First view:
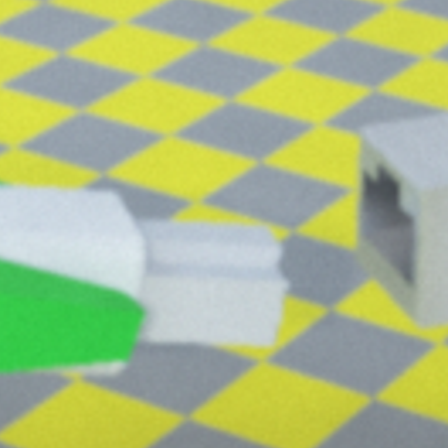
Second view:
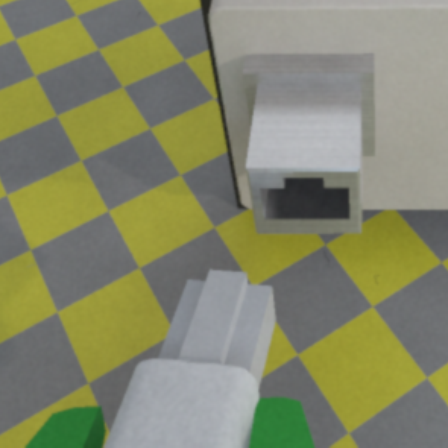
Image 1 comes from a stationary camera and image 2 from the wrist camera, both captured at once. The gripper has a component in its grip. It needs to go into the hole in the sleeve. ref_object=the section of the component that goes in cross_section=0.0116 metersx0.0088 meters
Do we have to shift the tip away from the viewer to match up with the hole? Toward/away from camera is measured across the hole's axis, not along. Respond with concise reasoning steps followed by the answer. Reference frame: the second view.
The second view: tip at (232,298), hole at (305,203)
The first view: tip at (265,288), hole at (387,226)
Let g be the gap along the axis, d the offset away from the second view's camera, and s the offset to the right in the second view
s ≈ -8.6 mm
In the second view it looks 13.1 mm out along the axis: 0.8 g + 0.6 d + 0.03 s = 13.1
In the first view it looks 3.9 mm across the axis (down is positive): 0.8 d + 0.6 s = 3.9
Solving: g = 8.2 mm, d = 11.3 mm
=> No
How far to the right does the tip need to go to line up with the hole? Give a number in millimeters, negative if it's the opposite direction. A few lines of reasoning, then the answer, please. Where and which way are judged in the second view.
Tip at (232,298), hole at (305,203)
Gap along the axis ≈ 8.3 mm
Pushed straight in, it lands at (239,245)
Its miss has a component of 61.2 px to the left
Scale that way ≈ 7.14 px/mm
Offset = 61.2 / 7.14 = 8.6 mm
=> 8.6
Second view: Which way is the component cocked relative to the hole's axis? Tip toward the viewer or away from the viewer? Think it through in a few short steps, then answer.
If it were straight, the component would be seen about 60° from end-on
It's seen about 51° from end-on
Its rear end leans 60 - 51 = 9° toward the viewer, so its tip points away from the viewer
=> Away
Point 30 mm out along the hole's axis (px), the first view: (89,278)
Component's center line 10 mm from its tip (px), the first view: (169,284)
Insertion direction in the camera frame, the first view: [0.90, -0.08, 0.44]
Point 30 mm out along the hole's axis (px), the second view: (290,431)
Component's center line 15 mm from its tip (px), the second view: (201,397)
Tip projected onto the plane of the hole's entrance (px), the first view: (342,274)
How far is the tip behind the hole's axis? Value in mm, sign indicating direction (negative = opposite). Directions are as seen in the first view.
13.6
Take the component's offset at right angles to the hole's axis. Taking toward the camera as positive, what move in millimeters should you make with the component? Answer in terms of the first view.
13.6 mm
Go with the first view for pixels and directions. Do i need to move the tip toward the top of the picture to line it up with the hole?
Yes
